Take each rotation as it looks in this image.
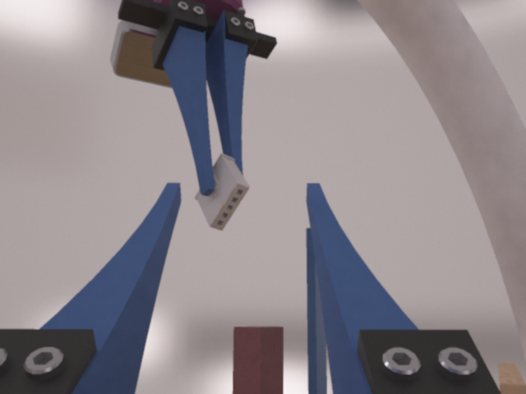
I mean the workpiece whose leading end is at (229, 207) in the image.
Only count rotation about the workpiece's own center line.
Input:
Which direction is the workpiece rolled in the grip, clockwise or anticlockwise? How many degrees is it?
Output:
13 degrees clockwise

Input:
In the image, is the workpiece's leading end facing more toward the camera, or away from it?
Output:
Toward

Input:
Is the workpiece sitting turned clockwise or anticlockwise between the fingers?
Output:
Clockwise
